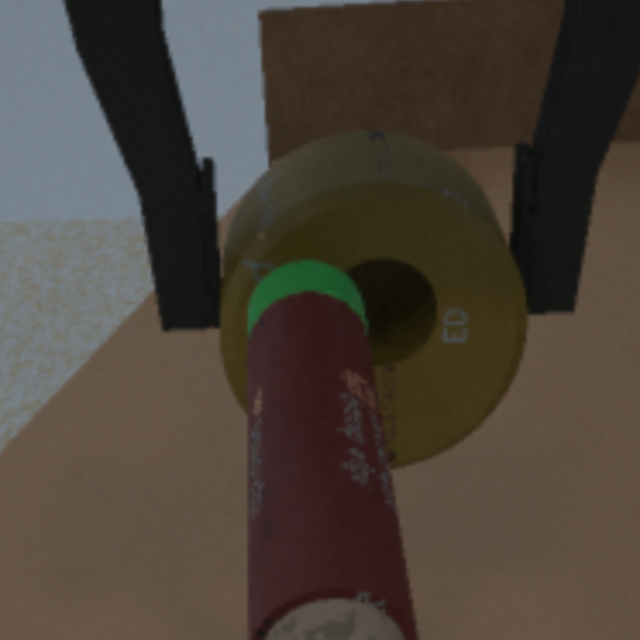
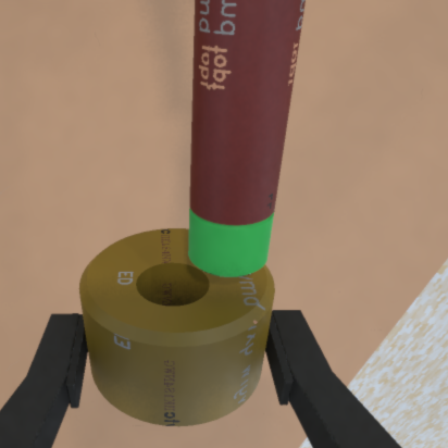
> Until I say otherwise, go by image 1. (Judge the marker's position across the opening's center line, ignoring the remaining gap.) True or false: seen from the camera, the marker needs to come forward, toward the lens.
False
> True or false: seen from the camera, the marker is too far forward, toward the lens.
True
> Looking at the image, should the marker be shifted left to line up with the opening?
No
